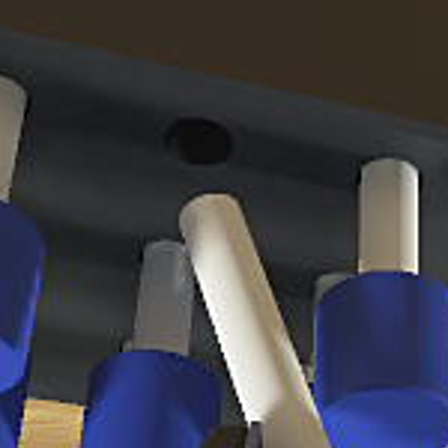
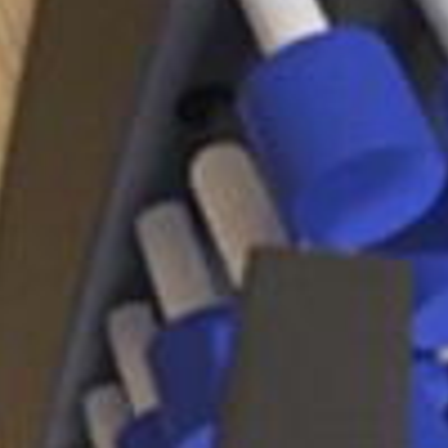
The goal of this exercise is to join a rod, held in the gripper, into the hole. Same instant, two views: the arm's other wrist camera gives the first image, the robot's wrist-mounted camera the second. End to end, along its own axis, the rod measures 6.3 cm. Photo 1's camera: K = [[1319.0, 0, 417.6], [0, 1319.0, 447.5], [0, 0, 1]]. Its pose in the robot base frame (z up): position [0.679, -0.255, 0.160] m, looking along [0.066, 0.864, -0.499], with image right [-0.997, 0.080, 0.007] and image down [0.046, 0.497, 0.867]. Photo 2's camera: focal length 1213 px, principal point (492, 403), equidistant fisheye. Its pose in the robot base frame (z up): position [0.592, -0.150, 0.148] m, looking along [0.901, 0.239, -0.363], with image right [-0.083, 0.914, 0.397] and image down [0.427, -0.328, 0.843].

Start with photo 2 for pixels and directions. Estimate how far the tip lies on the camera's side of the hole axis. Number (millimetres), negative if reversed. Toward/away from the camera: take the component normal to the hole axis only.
2.7

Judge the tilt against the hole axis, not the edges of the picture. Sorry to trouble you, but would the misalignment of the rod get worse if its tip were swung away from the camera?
Yes

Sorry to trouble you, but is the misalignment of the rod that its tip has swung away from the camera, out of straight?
Yes

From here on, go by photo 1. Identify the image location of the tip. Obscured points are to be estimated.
(209, 216)

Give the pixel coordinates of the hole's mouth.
(199, 142)

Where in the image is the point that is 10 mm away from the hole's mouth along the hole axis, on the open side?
(192, 205)

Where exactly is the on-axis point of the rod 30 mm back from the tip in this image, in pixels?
(283, 420)

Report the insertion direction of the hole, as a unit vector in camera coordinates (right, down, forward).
[-0.01, -0.87, 0.50]

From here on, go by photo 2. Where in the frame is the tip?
(221, 170)

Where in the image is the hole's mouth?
(204, 104)

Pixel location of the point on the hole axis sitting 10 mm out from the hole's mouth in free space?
(226, 162)

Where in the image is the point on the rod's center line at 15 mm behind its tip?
(253, 238)

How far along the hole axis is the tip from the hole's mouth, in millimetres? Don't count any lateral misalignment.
12.9 mm

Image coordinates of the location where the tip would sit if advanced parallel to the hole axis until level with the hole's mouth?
(192, 95)

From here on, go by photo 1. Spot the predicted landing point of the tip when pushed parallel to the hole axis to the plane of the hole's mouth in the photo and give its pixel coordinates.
(217, 133)

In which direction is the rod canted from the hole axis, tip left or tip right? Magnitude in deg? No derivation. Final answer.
Left, 19 deg

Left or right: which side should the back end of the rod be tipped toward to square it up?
Left

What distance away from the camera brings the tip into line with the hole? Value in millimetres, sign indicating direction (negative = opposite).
2.0
